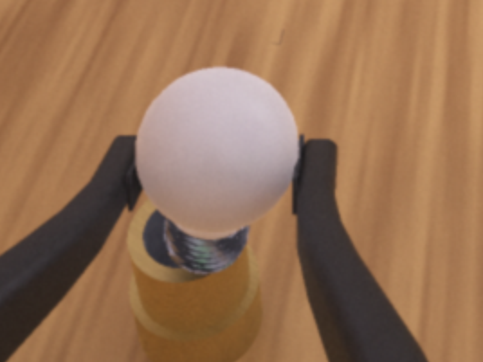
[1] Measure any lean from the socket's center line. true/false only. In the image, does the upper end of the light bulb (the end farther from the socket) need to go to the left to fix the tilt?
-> true
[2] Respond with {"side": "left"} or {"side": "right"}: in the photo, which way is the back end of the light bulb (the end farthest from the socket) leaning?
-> {"side": "right"}
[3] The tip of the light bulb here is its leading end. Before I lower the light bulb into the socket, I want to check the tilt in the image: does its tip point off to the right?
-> No
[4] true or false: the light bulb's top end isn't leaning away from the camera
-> true
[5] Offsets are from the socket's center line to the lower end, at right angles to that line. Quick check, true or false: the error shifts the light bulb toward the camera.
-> True
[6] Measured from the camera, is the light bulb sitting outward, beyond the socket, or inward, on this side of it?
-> Inward
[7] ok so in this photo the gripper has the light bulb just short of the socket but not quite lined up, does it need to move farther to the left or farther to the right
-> farther to the left
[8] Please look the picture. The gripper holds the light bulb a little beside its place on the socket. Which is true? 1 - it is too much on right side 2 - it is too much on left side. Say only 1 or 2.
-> 1
